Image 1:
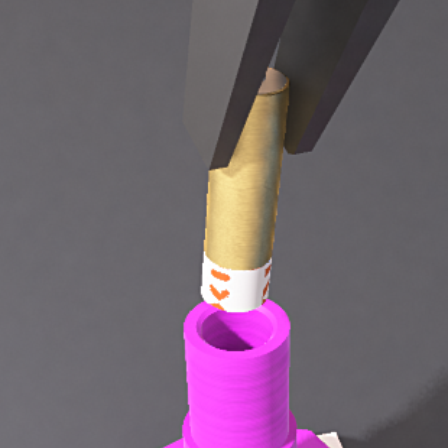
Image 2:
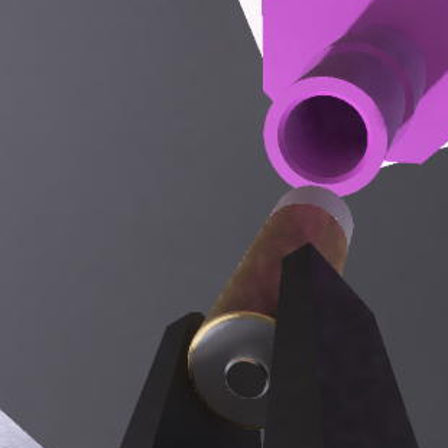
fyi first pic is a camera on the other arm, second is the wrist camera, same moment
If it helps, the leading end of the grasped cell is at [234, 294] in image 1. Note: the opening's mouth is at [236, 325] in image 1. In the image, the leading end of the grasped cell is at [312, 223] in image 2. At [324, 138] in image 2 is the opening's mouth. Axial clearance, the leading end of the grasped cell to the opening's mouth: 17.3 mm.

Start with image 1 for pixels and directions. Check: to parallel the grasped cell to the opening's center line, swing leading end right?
yes
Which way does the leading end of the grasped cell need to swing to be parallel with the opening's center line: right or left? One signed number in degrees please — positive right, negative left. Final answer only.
5
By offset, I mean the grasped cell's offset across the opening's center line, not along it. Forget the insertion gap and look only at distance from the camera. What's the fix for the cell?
Move it away from the camera.
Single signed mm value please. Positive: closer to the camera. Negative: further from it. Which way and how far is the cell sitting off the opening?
10.9
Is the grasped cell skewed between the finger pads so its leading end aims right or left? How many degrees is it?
0°
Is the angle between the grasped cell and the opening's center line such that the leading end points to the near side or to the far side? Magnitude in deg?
2° to the near side
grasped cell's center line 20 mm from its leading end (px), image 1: [241, 214]
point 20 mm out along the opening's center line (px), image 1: [234, 255]
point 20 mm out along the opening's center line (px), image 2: [299, 169]
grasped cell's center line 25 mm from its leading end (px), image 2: [288, 280]
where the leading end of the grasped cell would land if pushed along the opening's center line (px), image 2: [332, 191]
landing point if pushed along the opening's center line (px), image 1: [236, 355]
